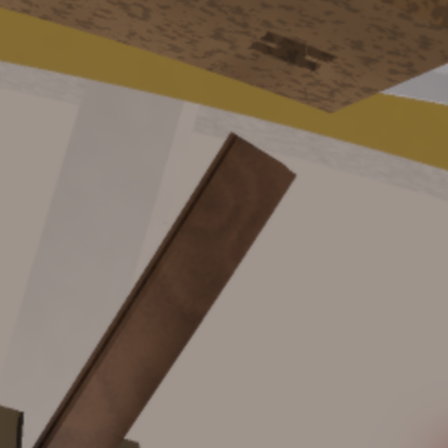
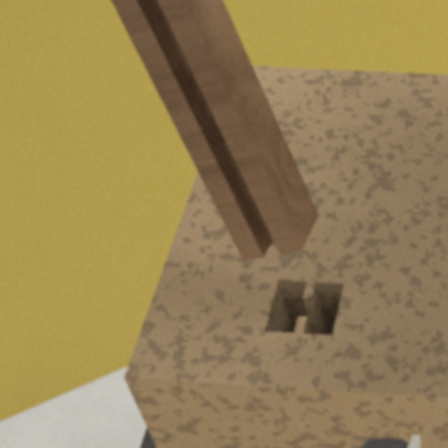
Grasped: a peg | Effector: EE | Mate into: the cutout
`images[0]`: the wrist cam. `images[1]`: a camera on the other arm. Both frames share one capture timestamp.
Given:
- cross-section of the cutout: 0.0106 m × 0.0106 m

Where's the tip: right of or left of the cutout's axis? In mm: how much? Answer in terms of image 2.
left, 1.0 mm
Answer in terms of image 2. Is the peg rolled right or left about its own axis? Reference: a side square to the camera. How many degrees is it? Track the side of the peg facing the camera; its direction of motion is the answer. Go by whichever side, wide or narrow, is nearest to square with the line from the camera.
left, 30°
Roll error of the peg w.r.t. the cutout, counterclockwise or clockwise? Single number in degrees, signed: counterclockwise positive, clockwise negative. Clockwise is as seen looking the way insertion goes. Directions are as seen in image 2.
-2
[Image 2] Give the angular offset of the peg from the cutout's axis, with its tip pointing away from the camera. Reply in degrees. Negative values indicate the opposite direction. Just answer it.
-19
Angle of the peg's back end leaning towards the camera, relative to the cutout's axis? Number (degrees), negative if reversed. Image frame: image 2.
-19
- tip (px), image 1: x=263, y=152
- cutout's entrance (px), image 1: x=292, y=52
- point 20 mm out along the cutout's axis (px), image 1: x=257, y=181
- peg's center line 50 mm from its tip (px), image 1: x=87, y=425
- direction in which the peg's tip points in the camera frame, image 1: [0.50, -0.81, -0.32]
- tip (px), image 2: x=281, y=237
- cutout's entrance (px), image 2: x=304, y=306
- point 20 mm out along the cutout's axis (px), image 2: x=284, y=216
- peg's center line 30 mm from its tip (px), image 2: x=191, y=49
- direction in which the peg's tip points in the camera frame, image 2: [0.28, 0.77, 0.57]
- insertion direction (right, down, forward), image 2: [0.01, 0.62, 0.78]
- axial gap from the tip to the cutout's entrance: 15.4 mm
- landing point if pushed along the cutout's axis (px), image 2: x=297, y=305
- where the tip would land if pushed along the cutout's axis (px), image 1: x=289, y=54
